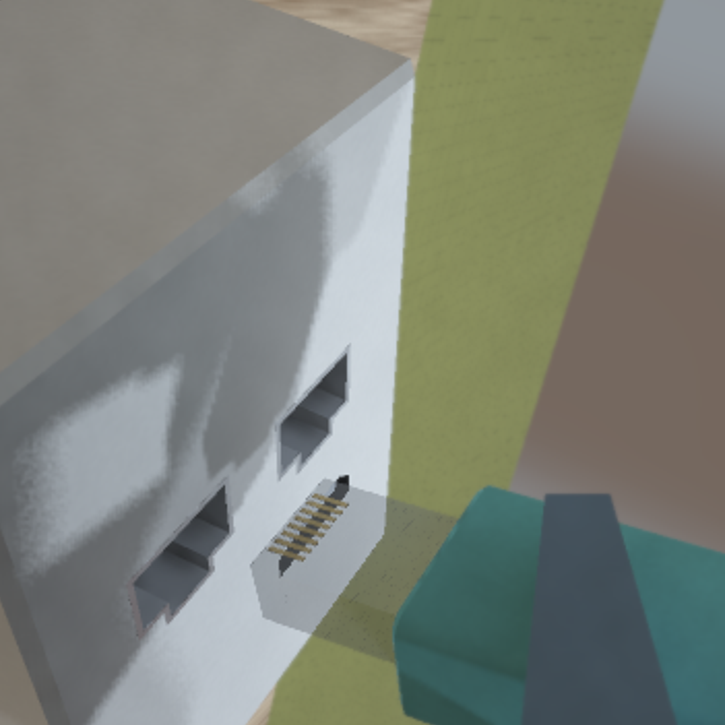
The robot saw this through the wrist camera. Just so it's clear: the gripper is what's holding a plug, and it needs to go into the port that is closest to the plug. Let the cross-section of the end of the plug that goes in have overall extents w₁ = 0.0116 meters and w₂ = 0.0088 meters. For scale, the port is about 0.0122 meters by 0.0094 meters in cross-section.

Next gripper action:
Swing the plug's back end 6° down in the image and 8° away from the camera, pivoting on its leading end. Twist it 3° counterclockwise, as seen from its back end. Shift the plug 4.8 mm down in the image and 1.1 mm toward the camera. Then guide it straight in.
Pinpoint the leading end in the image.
(292, 545)
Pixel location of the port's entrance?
(184, 555)
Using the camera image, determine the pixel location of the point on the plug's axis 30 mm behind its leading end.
(609, 648)
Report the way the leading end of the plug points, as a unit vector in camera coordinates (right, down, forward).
[-0.93, -0.24, 0.27]
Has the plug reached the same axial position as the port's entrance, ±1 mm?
No
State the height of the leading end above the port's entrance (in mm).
8.0 mm
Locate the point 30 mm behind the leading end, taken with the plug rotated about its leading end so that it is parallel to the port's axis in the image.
(599, 689)
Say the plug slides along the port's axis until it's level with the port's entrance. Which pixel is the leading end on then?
(215, 509)
